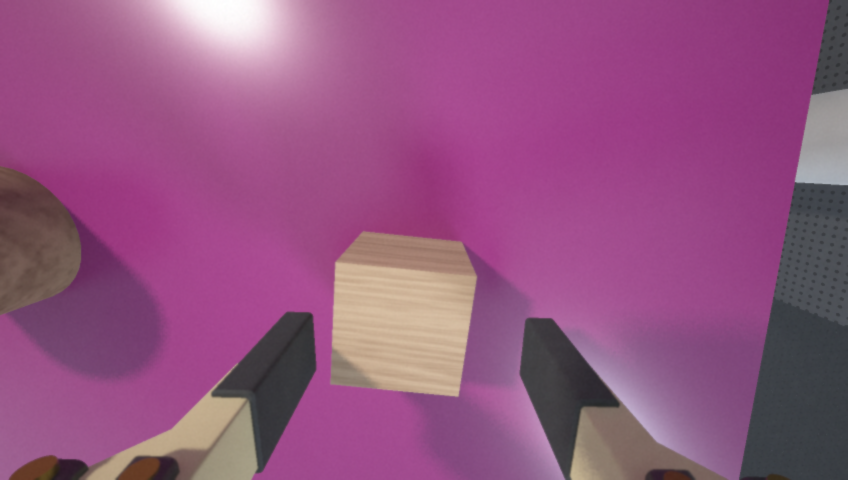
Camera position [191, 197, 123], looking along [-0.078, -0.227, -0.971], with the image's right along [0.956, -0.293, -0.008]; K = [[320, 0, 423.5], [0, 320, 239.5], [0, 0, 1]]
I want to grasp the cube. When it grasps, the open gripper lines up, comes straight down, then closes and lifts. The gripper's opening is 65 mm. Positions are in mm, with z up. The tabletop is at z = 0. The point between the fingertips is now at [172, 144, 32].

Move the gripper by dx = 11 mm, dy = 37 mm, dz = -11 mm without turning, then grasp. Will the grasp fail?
Yes

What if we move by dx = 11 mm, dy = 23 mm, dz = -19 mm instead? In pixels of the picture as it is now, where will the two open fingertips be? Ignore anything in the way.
[338, 247] and [521, 252]

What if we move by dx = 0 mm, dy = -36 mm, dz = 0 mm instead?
[355, 431] and [546, 436]

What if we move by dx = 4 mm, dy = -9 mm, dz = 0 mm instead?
[338, 362] and [541, 367]

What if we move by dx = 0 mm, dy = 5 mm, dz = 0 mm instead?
[310, 328] and [519, 333]
